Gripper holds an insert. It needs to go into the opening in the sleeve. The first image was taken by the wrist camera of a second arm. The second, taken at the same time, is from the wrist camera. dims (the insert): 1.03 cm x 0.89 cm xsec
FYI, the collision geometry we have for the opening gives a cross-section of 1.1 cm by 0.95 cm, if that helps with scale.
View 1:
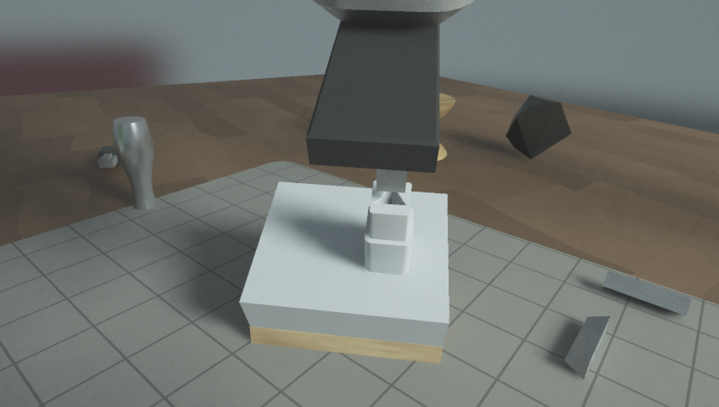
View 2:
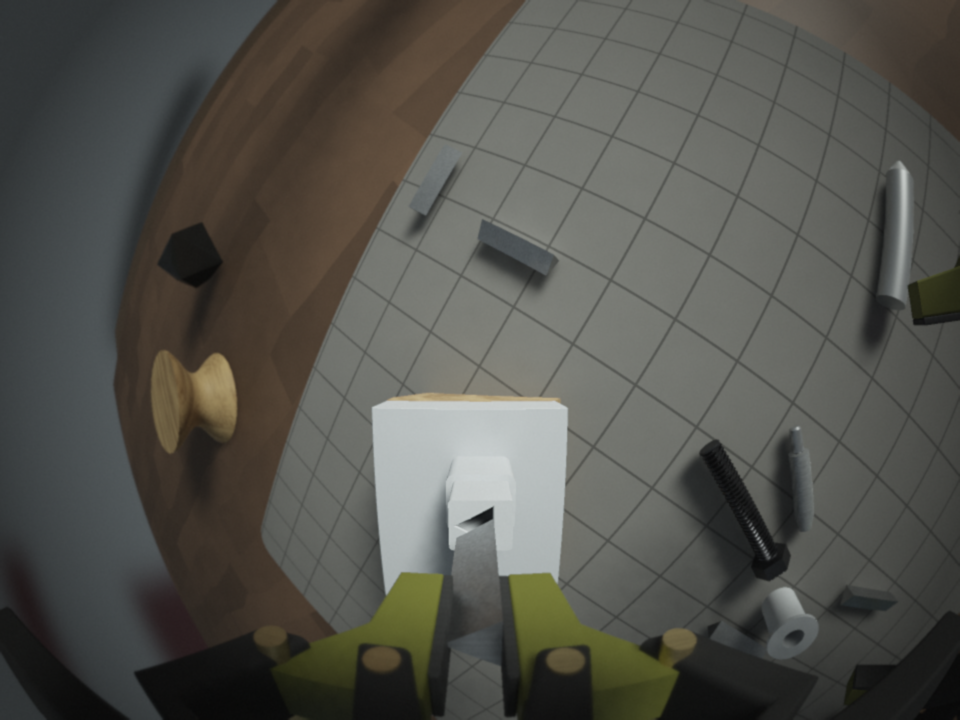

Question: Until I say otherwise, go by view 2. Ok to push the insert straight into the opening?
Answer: Yes. It's lined up and straight, so slide it straight in.
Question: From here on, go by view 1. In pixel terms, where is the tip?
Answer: (391, 185)
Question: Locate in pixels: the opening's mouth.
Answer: (391, 197)
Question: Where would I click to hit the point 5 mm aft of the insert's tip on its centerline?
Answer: (391, 176)
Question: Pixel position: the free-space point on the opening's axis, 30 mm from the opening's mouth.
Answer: (394, 134)
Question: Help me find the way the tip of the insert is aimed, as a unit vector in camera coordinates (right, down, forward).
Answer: [0.03, 0.65, 0.76]
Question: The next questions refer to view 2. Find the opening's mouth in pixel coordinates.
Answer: (480, 526)
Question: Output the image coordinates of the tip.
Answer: (481, 537)
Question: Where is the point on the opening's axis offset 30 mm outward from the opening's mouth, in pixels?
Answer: (481, 593)
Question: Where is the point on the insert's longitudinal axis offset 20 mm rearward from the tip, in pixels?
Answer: (481, 583)
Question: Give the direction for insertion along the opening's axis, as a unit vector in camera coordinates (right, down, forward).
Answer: [0.00, 0.00, 1.00]
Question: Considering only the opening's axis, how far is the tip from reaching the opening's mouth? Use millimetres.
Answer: 6 mm
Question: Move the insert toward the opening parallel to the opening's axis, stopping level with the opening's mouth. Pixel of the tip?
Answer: (481, 526)
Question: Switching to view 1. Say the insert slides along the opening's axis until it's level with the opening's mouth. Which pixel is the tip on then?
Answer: (390, 197)
